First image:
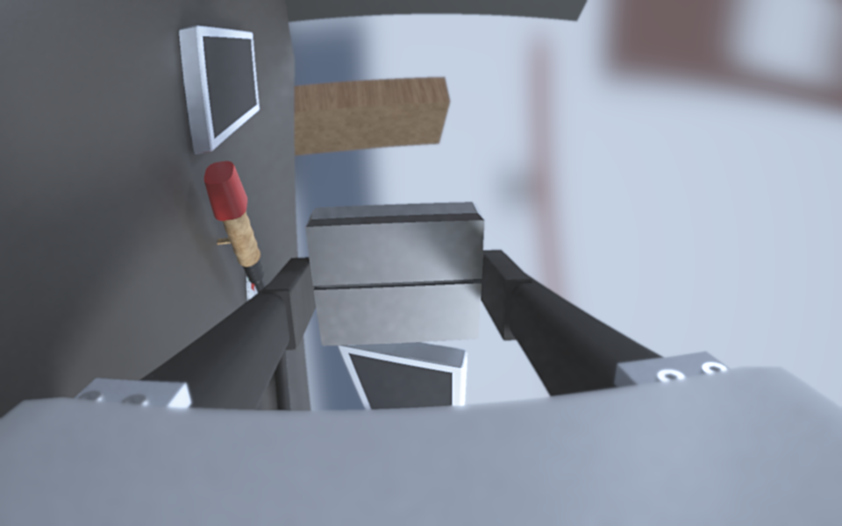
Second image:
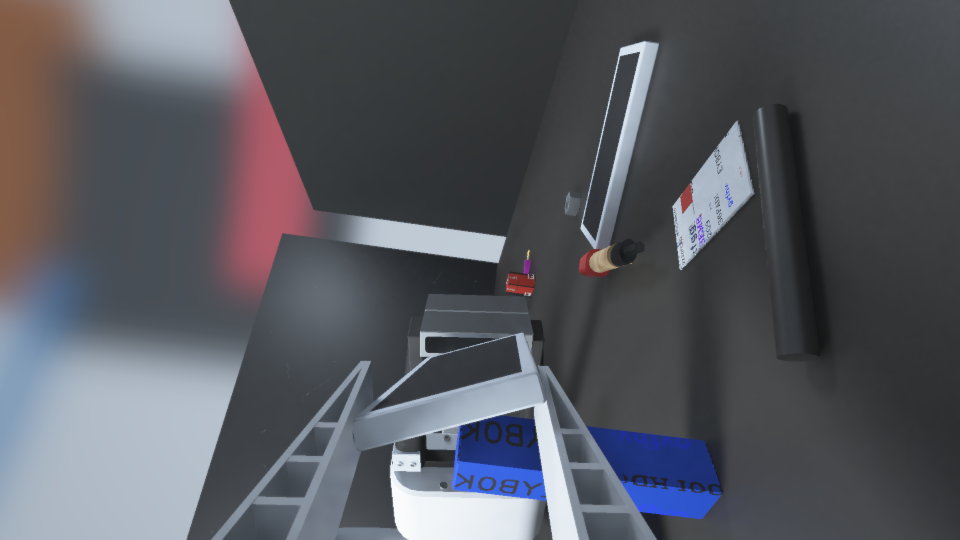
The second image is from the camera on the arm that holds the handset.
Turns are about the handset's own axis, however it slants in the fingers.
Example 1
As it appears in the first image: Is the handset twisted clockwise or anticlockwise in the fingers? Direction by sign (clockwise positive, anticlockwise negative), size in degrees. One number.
17
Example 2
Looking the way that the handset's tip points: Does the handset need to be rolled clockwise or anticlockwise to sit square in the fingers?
clockwise
